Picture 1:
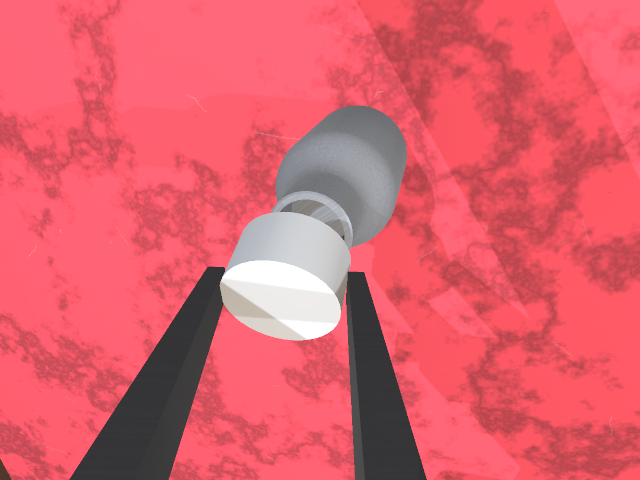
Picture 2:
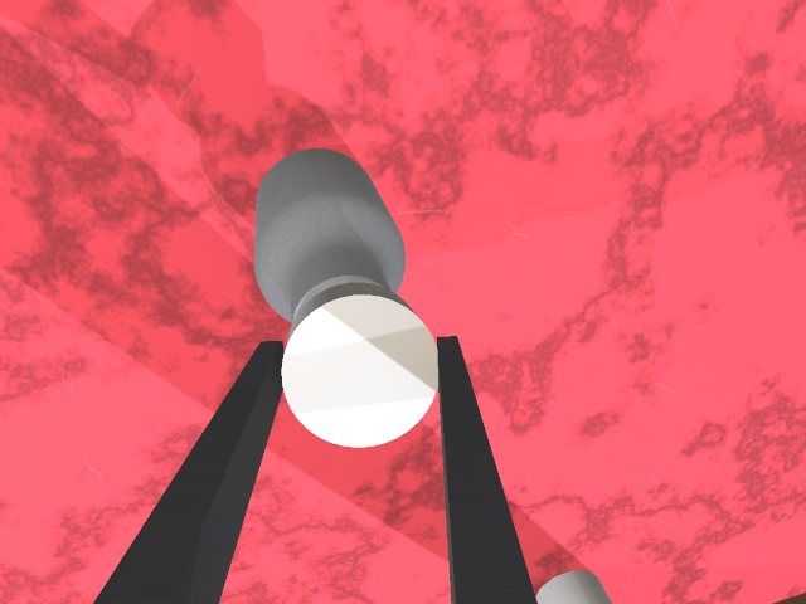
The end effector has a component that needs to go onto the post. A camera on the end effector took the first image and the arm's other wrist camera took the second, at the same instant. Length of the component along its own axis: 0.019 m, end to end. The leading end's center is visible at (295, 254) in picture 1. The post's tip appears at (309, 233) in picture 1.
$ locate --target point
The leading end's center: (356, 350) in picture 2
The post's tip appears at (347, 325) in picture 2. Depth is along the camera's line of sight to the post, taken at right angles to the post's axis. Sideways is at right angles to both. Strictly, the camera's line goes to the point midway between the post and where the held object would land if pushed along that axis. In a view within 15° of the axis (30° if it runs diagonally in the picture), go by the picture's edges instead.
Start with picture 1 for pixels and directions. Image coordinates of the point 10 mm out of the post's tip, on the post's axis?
(300, 247)
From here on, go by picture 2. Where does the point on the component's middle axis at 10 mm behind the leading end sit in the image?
(359, 361)
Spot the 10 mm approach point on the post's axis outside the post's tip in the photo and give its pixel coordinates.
(352, 345)
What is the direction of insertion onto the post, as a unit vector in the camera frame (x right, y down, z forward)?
[-0.20, -0.46, 0.87]
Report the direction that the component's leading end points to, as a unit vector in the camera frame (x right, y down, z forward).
[-0.13, -0.17, 0.98]
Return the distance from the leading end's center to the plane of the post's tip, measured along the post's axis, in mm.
14
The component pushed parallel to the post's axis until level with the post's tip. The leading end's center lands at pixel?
(349, 322)
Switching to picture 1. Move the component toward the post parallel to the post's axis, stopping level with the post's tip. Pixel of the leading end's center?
(306, 235)
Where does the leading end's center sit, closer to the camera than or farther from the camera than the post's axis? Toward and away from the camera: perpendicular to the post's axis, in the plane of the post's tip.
Farther
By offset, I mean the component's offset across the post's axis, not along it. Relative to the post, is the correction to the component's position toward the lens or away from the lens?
Toward the lens
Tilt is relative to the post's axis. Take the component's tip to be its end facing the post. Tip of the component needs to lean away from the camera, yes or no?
Yes
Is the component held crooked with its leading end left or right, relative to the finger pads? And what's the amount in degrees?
9° right
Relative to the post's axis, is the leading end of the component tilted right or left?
Left
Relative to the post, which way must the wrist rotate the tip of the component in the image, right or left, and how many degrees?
Right, 11 degrees
